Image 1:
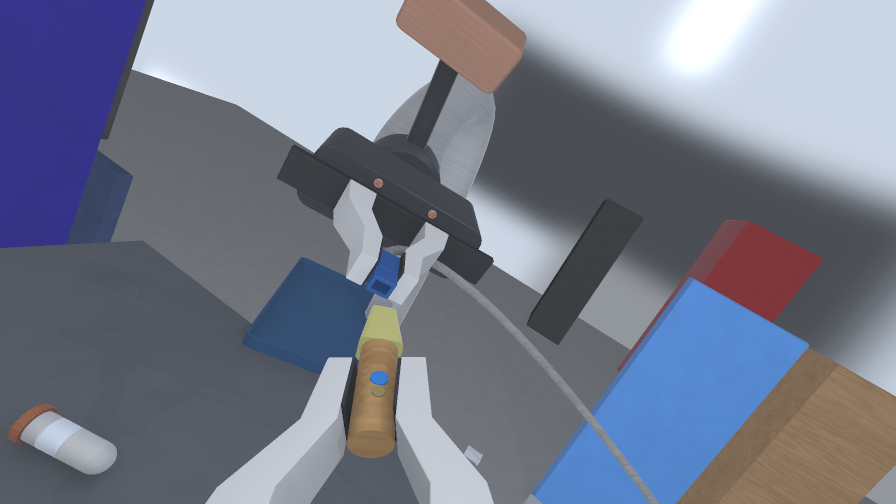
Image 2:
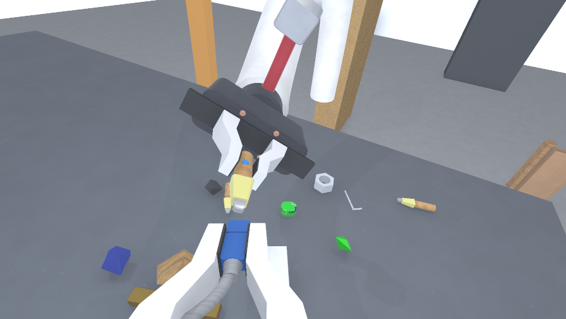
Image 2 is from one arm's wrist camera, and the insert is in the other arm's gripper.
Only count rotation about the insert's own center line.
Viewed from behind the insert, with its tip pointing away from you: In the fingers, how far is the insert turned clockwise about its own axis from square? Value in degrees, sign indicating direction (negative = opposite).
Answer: 15

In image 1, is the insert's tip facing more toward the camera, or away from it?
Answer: away

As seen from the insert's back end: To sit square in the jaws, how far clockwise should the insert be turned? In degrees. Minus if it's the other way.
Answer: -15
